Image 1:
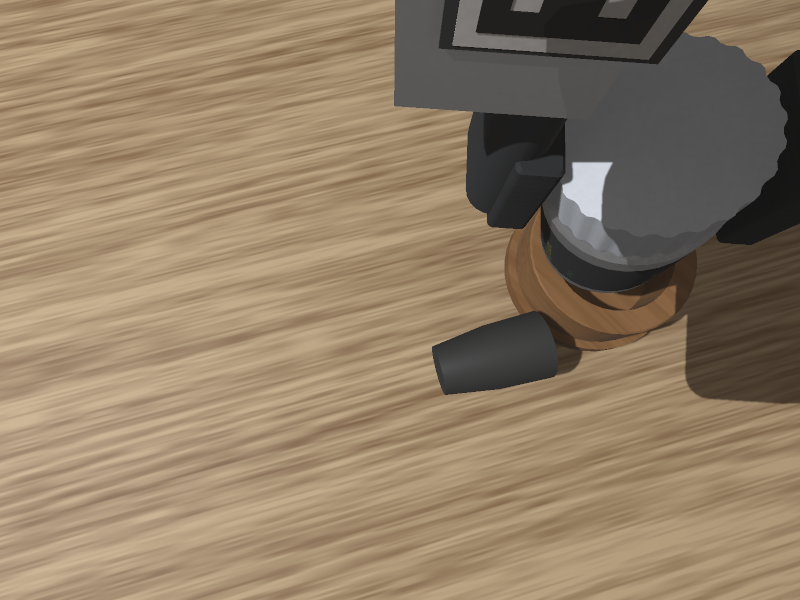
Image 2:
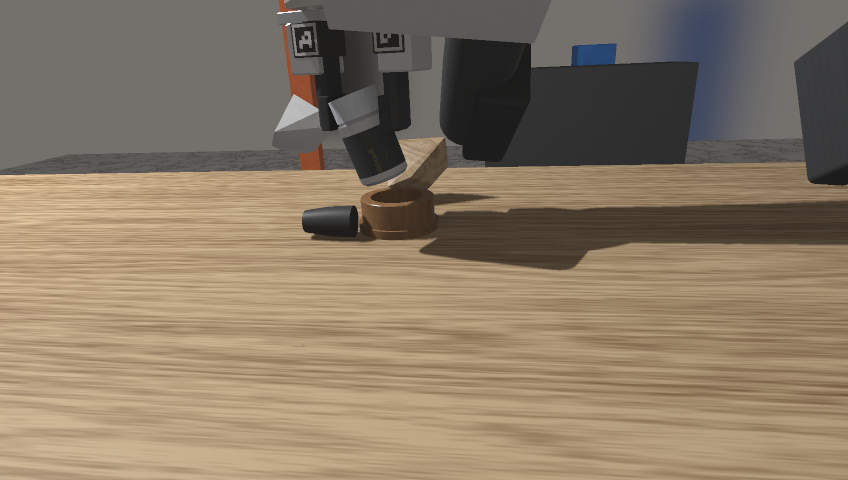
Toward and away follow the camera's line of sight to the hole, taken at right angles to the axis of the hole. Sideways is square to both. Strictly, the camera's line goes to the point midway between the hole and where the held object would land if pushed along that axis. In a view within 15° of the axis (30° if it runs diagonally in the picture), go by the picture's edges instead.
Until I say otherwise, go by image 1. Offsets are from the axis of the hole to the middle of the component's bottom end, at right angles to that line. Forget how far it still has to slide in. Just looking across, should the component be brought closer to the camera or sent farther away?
farther away

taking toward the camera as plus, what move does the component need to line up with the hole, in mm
-4.9 mm

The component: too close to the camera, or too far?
Too close

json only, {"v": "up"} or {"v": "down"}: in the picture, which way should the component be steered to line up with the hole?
{"v": "down"}

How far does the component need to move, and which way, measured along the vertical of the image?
4.5 mm toward the bottom

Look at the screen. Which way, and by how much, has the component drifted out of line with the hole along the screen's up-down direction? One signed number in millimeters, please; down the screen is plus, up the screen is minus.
-4.5 mm

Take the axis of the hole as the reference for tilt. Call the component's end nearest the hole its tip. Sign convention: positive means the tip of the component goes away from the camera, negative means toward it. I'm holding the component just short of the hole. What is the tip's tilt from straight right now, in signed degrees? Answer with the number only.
18
